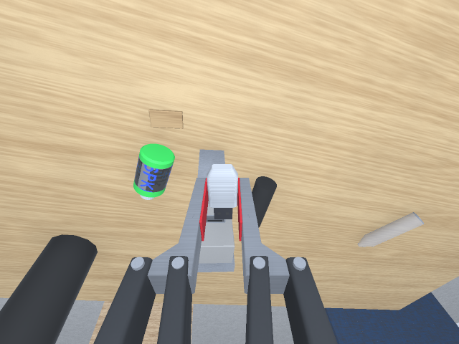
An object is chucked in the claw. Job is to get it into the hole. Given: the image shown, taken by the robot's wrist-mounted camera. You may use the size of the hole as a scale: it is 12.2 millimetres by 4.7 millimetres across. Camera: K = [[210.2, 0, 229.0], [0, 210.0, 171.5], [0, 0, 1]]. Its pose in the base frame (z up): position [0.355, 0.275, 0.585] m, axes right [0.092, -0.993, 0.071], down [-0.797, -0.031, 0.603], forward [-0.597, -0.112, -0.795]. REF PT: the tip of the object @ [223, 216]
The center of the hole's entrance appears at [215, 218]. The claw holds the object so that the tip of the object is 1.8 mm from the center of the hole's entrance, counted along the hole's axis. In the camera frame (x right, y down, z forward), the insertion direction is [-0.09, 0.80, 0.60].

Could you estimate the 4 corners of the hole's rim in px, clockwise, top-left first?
[205, 216], [224, 216], [224, 221], [205, 221]
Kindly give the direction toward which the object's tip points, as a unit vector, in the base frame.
[-1.00, -0.09, 0.02]
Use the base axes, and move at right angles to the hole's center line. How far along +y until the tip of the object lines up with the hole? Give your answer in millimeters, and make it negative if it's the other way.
+5.5
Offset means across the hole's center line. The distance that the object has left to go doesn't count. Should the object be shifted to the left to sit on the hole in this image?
Yes
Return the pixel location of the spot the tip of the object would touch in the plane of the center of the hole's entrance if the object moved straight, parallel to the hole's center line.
[223, 218]
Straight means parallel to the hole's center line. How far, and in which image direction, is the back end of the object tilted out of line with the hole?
5° to the left
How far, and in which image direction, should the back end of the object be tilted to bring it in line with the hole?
5° to the right
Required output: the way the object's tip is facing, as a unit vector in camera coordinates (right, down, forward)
[0.00, 0.81, 0.59]
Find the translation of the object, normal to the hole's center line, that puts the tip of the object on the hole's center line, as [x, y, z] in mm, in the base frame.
[0.0, 5.5, 0.3]
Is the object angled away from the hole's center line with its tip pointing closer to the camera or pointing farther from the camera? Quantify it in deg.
0°
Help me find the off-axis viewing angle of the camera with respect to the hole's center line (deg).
40°
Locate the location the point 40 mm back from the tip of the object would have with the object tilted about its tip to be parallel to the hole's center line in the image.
[228, 168]
